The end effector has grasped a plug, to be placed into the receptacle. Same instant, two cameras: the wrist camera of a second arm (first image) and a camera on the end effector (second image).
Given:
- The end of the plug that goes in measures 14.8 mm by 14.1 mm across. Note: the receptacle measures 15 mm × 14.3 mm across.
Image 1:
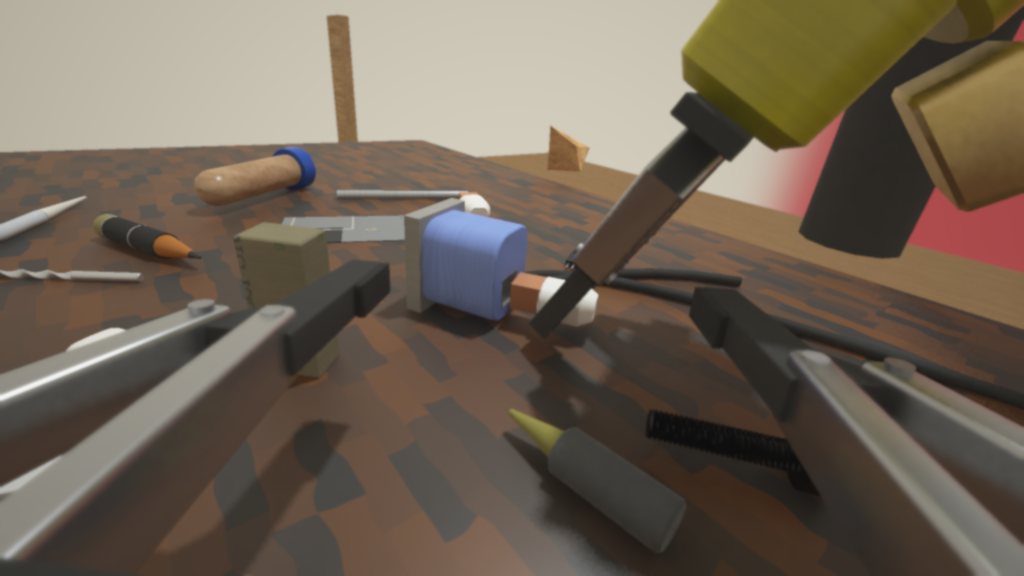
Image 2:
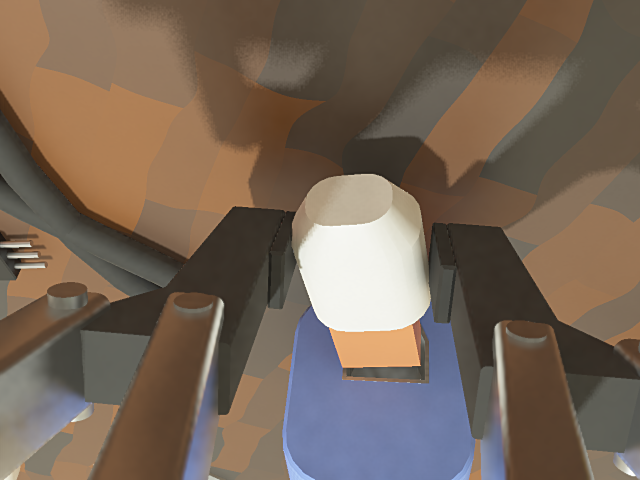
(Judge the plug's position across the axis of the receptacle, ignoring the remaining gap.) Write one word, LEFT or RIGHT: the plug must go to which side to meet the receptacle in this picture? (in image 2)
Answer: RIGHT
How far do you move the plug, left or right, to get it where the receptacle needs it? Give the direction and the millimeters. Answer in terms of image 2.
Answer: 0.7 mm right
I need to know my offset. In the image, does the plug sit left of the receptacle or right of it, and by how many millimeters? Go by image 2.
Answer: Left of it, 0.7 mm
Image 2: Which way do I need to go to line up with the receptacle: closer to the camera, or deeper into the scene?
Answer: Closer to the camera.
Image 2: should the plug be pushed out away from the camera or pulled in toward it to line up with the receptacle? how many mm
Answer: pulled in toward the camera, 0.7 mm
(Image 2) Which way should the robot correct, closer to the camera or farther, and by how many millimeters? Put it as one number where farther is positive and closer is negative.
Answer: -0.7 mm
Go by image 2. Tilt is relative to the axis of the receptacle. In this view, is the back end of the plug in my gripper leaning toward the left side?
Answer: Yes
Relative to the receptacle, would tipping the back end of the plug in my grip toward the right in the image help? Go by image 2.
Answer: Yes
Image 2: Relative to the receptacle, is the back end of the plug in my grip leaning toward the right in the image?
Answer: No
